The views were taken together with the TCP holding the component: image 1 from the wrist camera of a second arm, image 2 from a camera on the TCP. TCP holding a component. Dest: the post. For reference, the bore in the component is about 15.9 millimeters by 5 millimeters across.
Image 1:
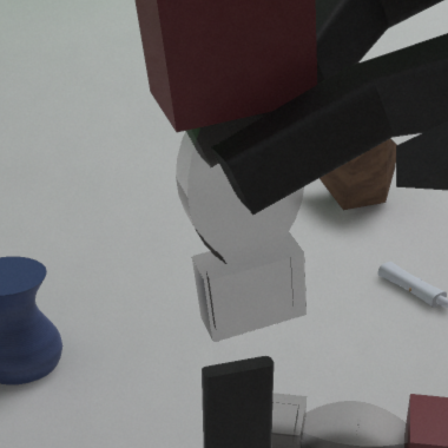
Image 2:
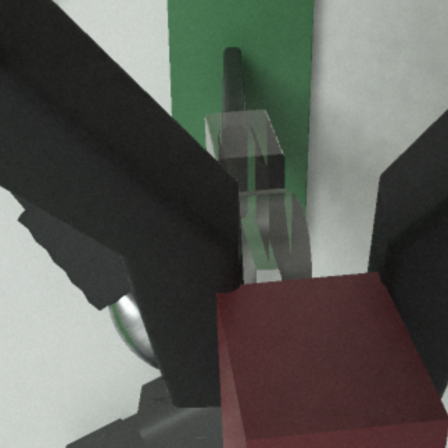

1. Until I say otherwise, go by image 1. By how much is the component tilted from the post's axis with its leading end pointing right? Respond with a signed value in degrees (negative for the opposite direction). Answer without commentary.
+5
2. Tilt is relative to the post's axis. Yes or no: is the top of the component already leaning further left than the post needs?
yes
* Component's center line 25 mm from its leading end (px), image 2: [264, 269]
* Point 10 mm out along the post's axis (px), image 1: [238, 324]
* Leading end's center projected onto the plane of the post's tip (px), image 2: [236, 153]
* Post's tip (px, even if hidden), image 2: [234, 173]
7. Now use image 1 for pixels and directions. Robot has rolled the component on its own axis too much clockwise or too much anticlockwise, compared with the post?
anticlockwise
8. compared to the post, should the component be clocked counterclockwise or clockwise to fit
clockwise
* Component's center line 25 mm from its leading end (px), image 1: [243, 207]
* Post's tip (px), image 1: [238, 366]
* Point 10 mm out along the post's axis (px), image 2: [235, 195]
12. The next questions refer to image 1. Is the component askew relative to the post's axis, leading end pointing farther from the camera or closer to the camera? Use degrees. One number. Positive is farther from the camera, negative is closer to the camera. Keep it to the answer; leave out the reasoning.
+9
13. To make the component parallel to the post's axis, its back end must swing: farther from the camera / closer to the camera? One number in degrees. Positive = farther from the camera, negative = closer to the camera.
+9
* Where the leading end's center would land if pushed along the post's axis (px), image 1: [253, 364]
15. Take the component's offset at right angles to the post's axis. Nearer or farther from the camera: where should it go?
nearer
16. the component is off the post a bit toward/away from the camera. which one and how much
away, 0.7 mm
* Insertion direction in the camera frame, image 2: [0.01, -0.50, 0.86]
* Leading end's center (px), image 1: [253, 316]
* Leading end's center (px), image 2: [237, 177]
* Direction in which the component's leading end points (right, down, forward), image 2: [-0.11, -0.61, 0.79]
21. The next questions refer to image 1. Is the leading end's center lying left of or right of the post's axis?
Right
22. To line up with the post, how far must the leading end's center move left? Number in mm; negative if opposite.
+3.0
